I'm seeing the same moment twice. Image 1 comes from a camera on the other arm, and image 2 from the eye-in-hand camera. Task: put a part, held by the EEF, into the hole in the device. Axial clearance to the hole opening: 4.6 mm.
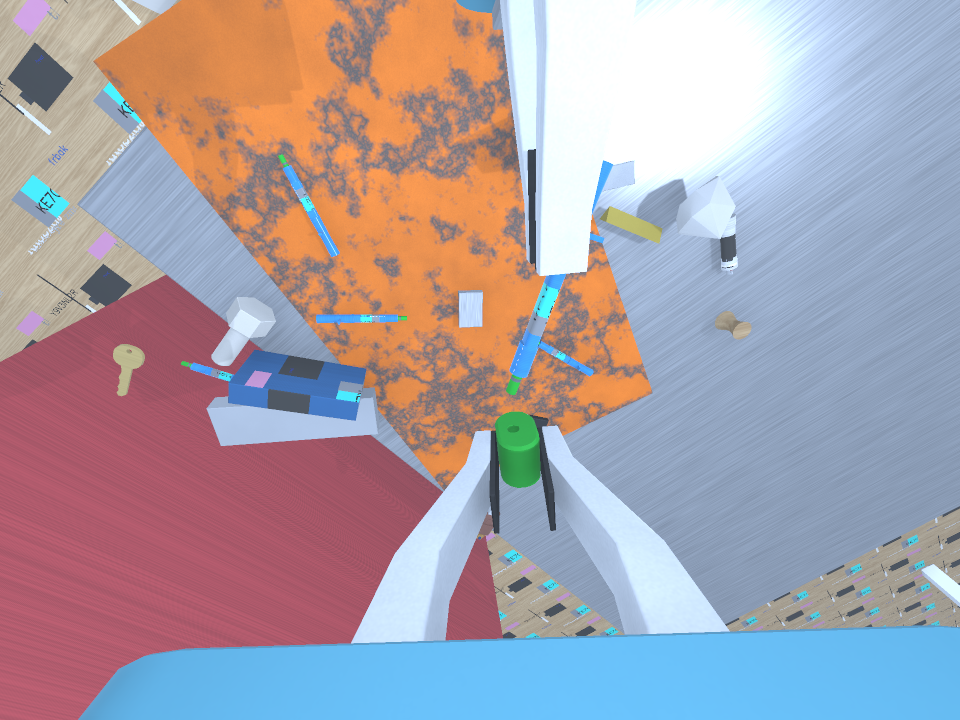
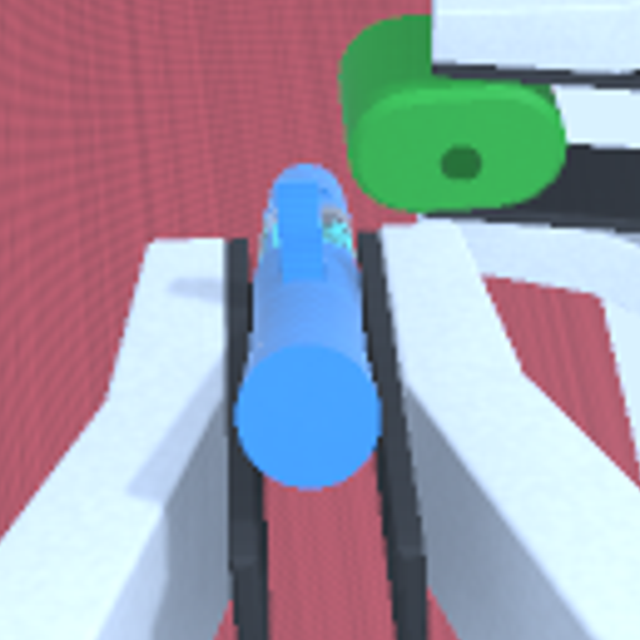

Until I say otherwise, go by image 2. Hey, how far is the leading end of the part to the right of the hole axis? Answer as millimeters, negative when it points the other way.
-14.3
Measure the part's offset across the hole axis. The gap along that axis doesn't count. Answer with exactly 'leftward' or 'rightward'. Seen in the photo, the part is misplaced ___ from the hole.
leftward
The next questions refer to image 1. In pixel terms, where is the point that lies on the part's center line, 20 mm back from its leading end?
[530, 341]
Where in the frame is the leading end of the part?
[510, 392]
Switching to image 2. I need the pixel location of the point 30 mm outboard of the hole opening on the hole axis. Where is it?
[505, 363]
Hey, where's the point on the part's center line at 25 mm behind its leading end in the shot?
[306, 238]
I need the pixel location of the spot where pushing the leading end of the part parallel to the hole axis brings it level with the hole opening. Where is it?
[304, 160]
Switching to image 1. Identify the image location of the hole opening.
[513, 428]
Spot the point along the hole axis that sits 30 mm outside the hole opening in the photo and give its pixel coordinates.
[506, 344]
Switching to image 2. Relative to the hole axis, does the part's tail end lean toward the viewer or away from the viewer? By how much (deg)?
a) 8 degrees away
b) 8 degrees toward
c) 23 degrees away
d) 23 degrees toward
d
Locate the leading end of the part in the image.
[306, 186]
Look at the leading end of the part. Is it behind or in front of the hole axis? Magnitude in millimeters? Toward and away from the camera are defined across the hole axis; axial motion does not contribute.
2.8 mm in front
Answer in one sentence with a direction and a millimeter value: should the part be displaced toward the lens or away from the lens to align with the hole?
It should be displaced 2.8 mm away from the lens.
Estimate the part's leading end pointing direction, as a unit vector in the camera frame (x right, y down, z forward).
[0.07, 0.00, 1.00]
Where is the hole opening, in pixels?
[461, 164]
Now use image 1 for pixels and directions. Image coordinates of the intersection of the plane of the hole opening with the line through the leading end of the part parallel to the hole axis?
[511, 403]
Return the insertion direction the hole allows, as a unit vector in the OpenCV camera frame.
[0.10, 0.88, 0.46]
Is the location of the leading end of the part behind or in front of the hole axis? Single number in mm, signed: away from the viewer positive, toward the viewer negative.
+14.6
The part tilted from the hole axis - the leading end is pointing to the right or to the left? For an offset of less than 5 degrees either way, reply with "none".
left
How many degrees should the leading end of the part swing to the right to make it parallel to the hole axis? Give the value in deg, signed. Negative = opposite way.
+23
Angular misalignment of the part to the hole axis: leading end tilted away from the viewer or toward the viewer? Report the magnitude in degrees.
3 degrees toward
